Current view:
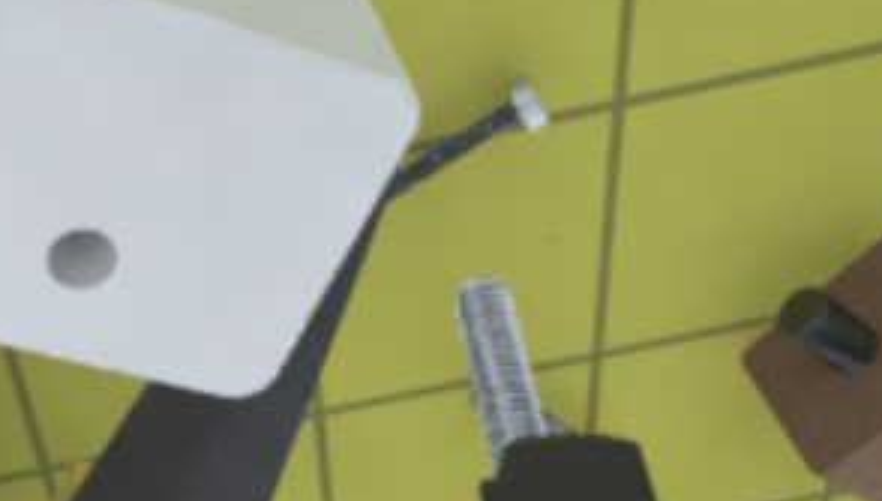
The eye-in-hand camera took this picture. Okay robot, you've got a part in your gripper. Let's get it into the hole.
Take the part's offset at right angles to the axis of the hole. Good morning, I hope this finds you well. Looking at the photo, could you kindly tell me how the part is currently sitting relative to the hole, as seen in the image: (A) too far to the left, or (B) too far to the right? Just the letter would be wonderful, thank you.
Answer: B
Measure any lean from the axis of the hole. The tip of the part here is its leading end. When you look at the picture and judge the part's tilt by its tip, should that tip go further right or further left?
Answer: The tip should go further left.
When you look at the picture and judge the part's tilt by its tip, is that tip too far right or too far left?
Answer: The tip is too far right.
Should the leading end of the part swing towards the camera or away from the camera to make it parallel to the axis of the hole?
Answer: away
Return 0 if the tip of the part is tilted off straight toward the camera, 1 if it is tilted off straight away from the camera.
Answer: 0
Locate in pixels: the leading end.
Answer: (481, 295)
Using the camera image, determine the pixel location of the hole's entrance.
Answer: (82, 259)
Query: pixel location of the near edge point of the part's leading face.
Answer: (478, 276)
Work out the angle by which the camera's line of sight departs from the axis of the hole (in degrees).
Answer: 35
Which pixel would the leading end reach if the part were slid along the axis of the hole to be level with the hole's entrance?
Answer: (447, 223)
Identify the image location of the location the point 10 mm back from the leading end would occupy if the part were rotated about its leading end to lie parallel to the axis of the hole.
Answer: (521, 382)
